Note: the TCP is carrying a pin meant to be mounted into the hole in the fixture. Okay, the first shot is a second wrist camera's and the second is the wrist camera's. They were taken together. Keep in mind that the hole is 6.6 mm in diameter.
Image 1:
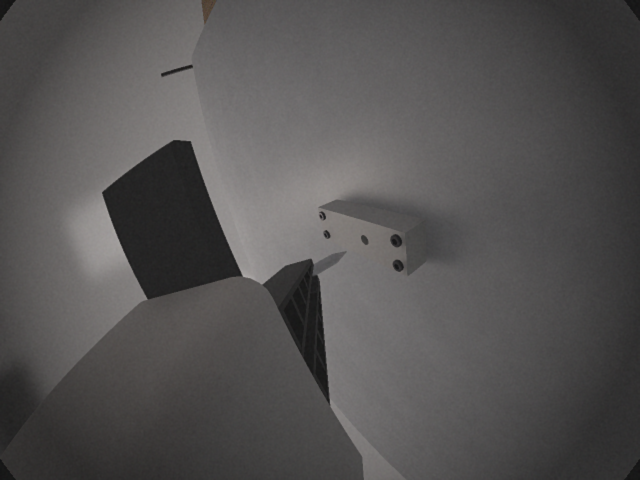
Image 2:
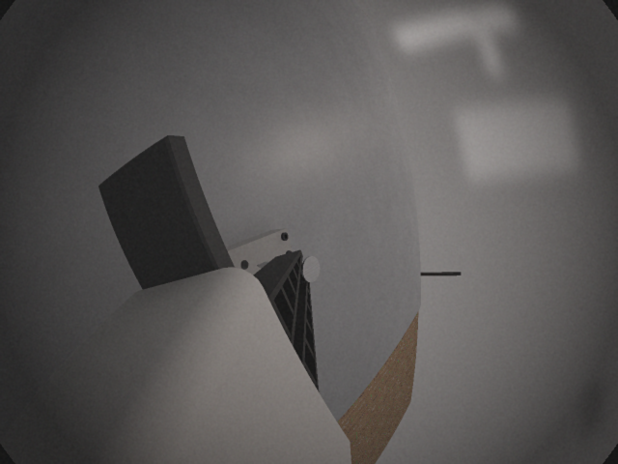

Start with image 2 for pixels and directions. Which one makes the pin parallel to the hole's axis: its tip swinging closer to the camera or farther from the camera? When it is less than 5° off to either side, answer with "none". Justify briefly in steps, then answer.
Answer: Tip at (257, 265)
30 mm back along its center line: (291, 268)
If it were straight, that would be at (292, 267)
The difference has a component of 1.1 px closer to the camera
At about 1.28 px/mm, that's 1.1 / 1.28 = 0.9 mm
Its tail end leans asin(0.9 / 30) = 2° that way, so its tip points farther from the camera
Answer: none
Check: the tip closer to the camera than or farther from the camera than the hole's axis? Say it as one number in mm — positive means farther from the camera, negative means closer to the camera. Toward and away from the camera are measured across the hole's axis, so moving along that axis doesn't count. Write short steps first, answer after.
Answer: Image 2: tip at (257, 265), hole at (244, 264)
Image 1: tip at (346, 251), hole at (364, 240)
Let g be the gap along the axis, d the offset away from image 2's camera, and s the offset downward in image 2
s ≈ -0.1 mm
In image 2 it looks 8.0 mm out along the axis: 0.58 g + 0.82 d = 8.0
In image 1 it looks 12.2 mm out along the axis: 0.84 g + 0.3 d - 0.46 s = 12.2
Solving: g = 14.7 mm, d = -0.6 mm
Answer: -0.6
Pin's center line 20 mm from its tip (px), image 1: (317, 268)
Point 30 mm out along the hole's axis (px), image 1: (323, 262)
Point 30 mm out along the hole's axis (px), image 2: (274, 266)
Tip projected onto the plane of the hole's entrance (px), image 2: (243, 264)
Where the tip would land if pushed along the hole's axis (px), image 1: (365, 240)
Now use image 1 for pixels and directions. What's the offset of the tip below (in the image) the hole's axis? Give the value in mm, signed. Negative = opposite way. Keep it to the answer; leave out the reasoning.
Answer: +0.6
